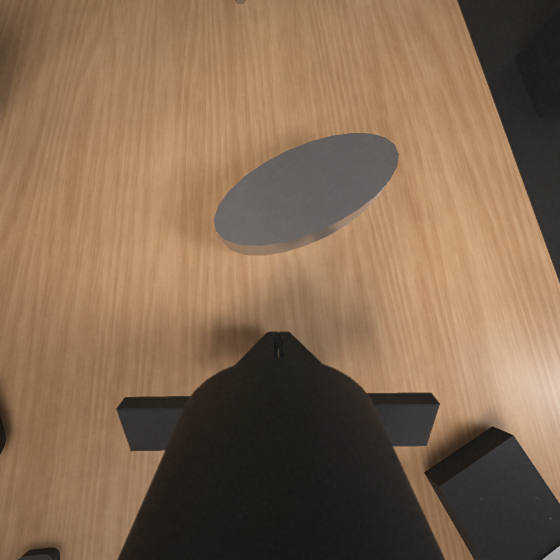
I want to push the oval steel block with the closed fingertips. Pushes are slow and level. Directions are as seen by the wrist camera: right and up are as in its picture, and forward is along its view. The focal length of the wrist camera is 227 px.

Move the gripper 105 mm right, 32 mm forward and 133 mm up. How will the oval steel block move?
It slides along with almost no turn.

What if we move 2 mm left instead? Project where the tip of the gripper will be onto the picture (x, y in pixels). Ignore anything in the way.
[274, 340]

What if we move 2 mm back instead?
[278, 341]
